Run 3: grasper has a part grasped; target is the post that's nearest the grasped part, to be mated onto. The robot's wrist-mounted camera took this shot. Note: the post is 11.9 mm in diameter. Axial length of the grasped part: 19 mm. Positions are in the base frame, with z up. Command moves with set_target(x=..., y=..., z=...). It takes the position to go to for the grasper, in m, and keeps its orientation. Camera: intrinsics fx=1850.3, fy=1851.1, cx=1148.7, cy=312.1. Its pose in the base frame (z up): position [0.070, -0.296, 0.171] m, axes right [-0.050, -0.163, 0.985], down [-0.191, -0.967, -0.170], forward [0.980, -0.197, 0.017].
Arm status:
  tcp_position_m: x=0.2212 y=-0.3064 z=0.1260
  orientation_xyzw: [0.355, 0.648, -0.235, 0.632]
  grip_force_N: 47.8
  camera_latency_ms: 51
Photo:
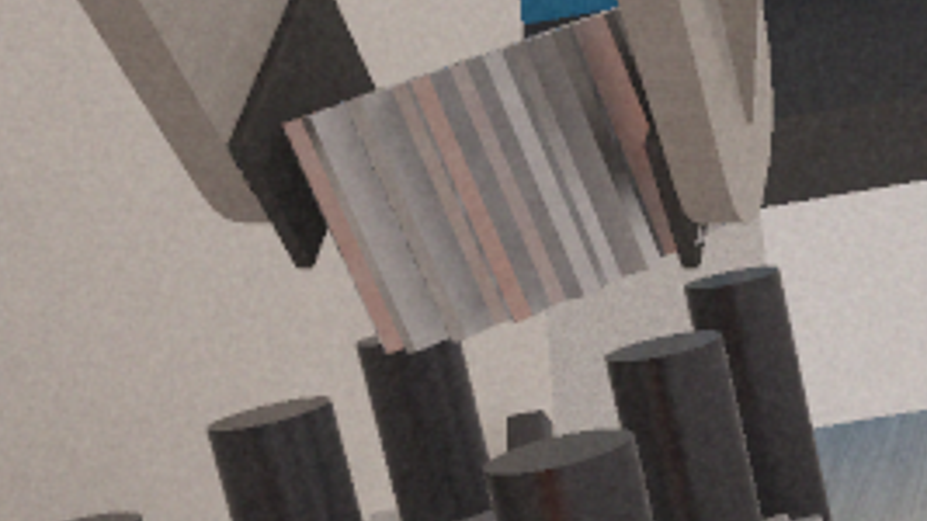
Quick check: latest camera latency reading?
51 ms
